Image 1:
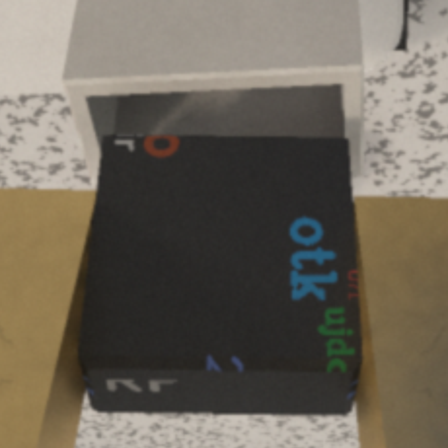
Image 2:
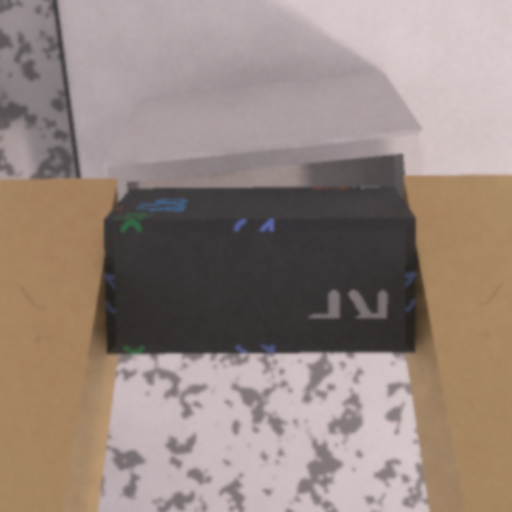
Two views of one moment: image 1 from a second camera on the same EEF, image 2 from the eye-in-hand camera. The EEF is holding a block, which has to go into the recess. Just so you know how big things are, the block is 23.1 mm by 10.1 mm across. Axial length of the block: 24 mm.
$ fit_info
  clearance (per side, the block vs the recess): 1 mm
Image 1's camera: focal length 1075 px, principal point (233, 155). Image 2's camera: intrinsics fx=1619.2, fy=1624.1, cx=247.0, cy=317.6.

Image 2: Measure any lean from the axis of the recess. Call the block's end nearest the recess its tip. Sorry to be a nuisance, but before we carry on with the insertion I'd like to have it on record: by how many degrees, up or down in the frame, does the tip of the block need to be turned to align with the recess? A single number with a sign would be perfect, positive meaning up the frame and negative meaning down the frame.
+4°
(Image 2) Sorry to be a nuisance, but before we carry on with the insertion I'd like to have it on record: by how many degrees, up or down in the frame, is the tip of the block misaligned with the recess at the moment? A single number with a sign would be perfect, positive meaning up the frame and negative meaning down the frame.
-4°
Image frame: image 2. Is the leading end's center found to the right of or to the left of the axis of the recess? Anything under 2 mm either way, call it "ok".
ok
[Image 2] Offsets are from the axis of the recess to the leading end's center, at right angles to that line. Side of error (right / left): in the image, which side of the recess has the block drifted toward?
Left
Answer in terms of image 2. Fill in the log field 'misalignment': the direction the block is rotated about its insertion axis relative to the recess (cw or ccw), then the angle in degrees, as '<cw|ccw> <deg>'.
cw 5
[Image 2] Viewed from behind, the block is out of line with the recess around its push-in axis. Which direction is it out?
Clockwise
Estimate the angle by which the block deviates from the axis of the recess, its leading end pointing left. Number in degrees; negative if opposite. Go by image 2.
-1
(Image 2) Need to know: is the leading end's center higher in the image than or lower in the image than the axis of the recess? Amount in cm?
0.0 cm
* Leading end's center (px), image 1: (226, 163)
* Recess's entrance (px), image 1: (219, 132)
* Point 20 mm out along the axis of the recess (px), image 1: (211, 298)
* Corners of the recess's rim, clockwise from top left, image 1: (84, 96), (343, 83), (345, 167), (107, 177)
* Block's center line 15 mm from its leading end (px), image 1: (222, 296)
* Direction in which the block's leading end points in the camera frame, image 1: [0.01, -0.79, 0.61]
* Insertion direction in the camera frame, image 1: [0.03, -0.74, 0.67]
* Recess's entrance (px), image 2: (271, 233)
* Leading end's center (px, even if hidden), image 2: (262, 243)
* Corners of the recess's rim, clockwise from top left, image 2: (126, 182), (403, 153), (414, 283), (142, 311)
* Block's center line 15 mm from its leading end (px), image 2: (261, 269)
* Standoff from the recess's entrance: 0.4 cm
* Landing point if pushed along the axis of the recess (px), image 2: (262, 233)
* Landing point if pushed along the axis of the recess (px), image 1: (227, 132)
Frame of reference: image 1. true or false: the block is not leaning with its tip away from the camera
true
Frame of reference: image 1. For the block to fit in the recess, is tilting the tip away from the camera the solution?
Yes
